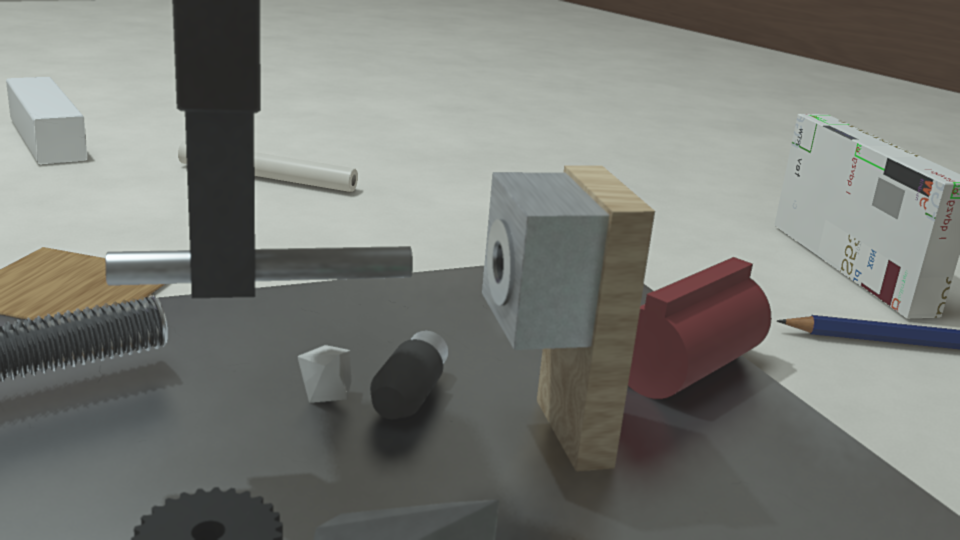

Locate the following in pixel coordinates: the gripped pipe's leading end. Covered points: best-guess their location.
(410, 261)

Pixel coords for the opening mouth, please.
(498, 262)

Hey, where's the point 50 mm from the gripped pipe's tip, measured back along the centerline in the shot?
(242, 265)

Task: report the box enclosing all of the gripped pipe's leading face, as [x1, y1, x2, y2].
[407, 246, 413, 277]

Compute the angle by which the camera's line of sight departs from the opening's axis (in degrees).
74.6°

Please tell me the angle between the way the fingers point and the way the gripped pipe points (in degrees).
90.4°

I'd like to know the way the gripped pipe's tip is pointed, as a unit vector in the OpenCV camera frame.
[0.97, -0.02, 0.25]

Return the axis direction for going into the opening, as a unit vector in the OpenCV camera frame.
[0.97, -0.02, 0.25]

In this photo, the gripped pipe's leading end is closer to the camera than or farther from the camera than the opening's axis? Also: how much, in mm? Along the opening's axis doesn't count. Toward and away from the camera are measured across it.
Closer, 0.3 mm

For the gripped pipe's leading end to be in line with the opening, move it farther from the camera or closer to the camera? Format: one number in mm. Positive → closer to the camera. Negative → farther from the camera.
-0.3

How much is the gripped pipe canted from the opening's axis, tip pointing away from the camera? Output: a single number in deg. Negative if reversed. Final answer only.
0.1
